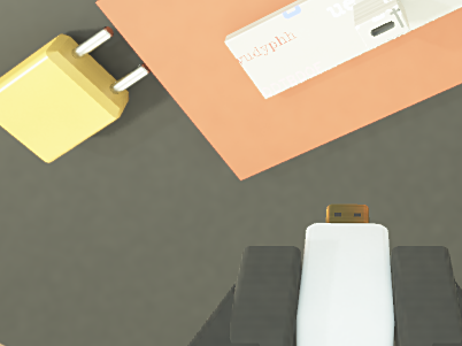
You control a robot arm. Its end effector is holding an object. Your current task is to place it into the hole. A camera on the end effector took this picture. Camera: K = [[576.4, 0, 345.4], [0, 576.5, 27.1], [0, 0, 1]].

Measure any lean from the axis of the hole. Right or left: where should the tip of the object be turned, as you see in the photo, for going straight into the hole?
left
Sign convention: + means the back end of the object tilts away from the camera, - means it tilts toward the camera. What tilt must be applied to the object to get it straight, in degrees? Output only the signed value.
+5.5
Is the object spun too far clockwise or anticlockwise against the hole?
clockwise
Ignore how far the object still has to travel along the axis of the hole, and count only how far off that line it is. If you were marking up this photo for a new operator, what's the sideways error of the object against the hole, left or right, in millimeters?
Left, 13 mm
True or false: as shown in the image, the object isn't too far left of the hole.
False
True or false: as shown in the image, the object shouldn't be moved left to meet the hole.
True
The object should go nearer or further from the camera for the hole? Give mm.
Further, 2 mm.
